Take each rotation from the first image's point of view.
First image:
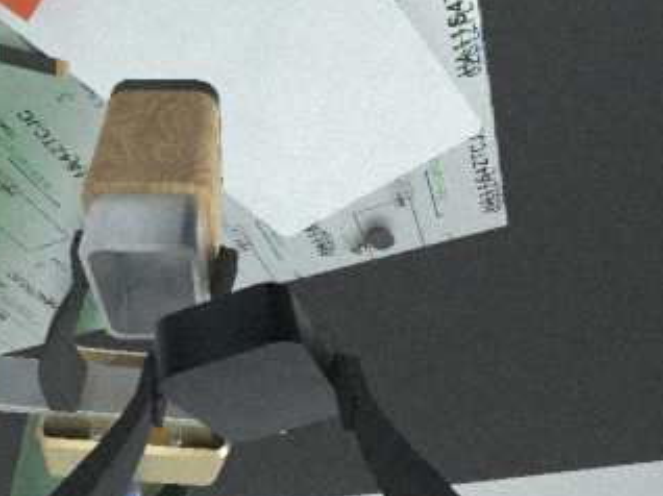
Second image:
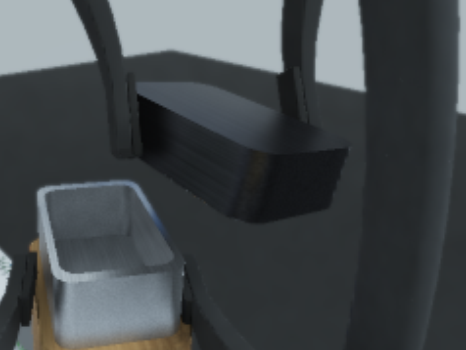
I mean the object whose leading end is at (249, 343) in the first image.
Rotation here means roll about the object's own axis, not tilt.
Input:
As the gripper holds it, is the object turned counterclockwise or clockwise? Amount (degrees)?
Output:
22° counterclockwise
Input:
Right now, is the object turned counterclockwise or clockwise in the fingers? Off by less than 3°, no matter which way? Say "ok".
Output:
counterclockwise
